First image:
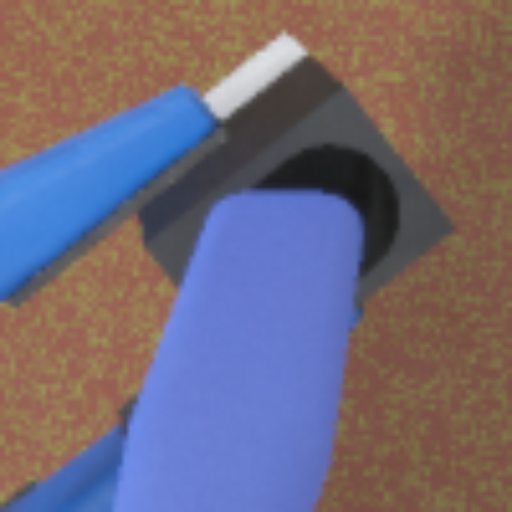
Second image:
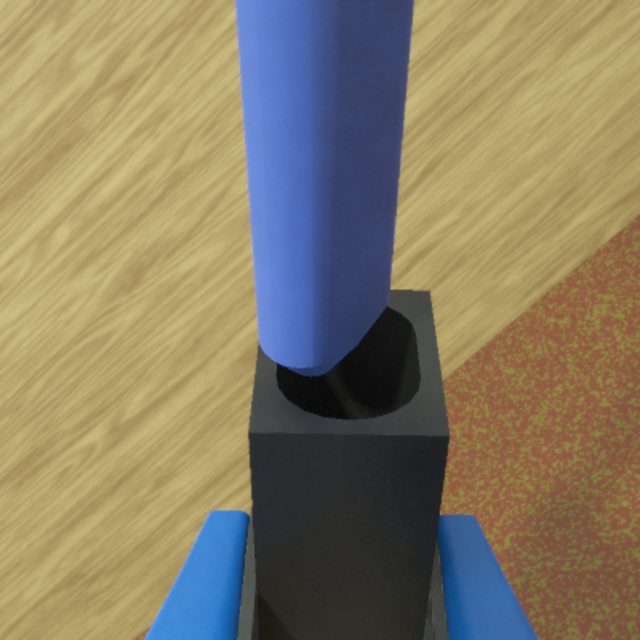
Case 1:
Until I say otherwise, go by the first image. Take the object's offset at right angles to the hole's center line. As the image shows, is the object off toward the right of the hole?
No

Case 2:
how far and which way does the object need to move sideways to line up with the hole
1.4 mm right

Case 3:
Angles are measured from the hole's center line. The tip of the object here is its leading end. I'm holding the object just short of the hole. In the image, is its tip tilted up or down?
Up

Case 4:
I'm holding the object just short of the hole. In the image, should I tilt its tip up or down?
Down

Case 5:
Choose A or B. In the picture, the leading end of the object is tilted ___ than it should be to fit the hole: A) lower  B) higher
B

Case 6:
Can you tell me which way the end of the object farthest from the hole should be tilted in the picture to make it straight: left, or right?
Right

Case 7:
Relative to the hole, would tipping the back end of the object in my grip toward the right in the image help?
Yes

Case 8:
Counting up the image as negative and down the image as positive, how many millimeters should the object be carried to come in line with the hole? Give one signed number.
+1.8 mm

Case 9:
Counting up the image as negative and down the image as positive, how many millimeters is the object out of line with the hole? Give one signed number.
-1.8 mm

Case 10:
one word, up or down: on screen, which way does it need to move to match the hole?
down

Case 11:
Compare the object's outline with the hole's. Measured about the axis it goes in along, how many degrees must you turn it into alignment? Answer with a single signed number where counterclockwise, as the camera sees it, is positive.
+37.4 degrees
